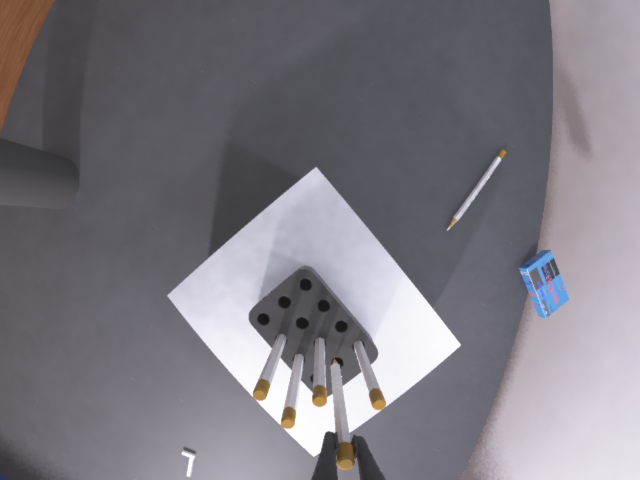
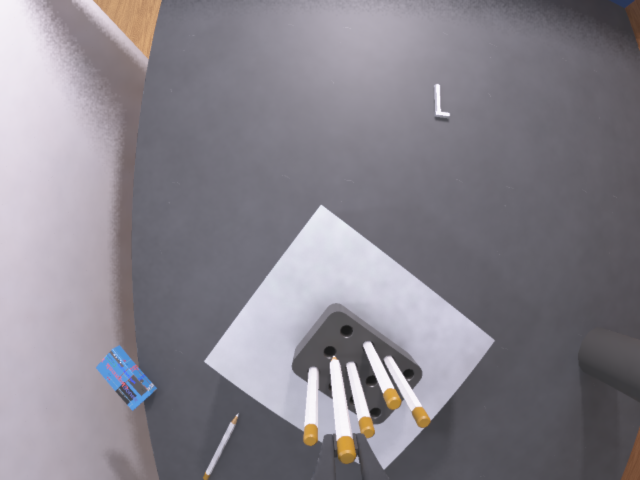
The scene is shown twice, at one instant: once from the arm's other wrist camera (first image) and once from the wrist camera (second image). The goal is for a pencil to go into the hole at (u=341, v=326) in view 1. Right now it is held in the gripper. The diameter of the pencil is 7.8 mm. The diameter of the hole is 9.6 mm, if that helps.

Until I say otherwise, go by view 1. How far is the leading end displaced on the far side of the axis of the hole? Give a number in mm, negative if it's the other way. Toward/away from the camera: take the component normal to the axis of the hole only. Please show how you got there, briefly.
View 1: leading end at (334, 359), hole at (341, 326)
View 2: leading end at (333, 356), hole at (334, 386)
Let g be the gap along the axis, d the offset away from view 1's camera, and s the offset to the right in view 1
s ≈ -9.6 mm
In view 1 it looks 24.9 mm out along the axis: 0.25 g + 0.97 d + 0.07 s = 24.9
In view 2 it looks -24.5 mm out along the axis: 0.41 g - 0.88 d + 0.26 s = -24.5
Solving: g = 1.9 mm, d = 25.9 mm
Final answer: 25.9
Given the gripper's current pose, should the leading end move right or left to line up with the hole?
Right
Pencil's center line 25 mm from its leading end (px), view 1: (335, 371)
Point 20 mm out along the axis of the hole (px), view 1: (342, 333)
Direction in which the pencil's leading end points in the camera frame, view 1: [0.00, 0.00, 1.00]
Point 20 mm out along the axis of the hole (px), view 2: (336, 397)
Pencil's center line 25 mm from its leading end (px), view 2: (335, 367)
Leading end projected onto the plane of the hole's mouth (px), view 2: (333, 355)
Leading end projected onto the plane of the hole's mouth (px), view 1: (334, 359)
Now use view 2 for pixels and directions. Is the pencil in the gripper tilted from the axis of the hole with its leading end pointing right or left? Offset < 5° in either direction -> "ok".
ok
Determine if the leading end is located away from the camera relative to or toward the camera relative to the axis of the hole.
Toward
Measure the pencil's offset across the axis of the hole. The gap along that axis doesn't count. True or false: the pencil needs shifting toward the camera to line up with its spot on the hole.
False
